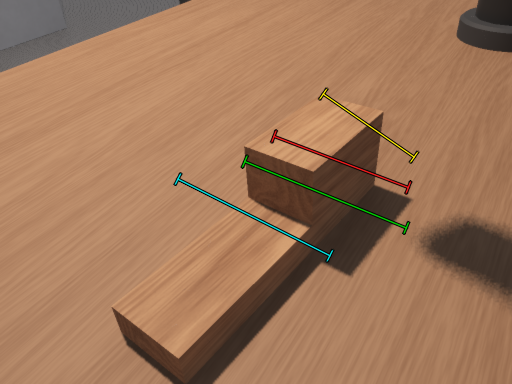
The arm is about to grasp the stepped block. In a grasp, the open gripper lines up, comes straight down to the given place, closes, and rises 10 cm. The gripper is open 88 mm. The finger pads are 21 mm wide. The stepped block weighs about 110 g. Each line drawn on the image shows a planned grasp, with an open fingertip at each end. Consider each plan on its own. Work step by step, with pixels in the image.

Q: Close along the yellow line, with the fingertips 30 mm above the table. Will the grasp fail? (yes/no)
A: Open fingertips: [323, 94] and [414, 157]
Way in: clear.
The fingers overlap it by 16 mm from their tips.
They meet a corner or a slope.
That's too steep for friction to hold.
Answer: yes

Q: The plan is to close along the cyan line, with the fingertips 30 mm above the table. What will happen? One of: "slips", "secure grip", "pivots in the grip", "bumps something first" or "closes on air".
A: Open fingertips: [177, 179] and [329, 255]
Way in: clear.
Between the pads: nothing. They close 12 mm to the side of it.
Answer: closes on air
